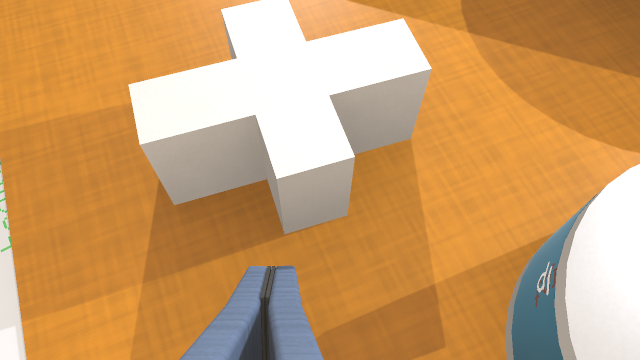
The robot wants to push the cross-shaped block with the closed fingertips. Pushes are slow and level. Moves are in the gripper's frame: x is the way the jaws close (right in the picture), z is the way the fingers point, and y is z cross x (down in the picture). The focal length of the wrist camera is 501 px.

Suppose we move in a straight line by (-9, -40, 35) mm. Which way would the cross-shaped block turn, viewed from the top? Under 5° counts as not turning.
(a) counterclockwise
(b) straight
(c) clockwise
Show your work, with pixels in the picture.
The push goes from (272, 312) to (247, 123).
In the picture, it goes mostly up.
The center of mass is at (285, 114). Projected to the push's height, it's at (285, 119).
The push's line passes left of the center of mass.
Pushing up, left of the center of mass, turns it clockwise.
Answer: c
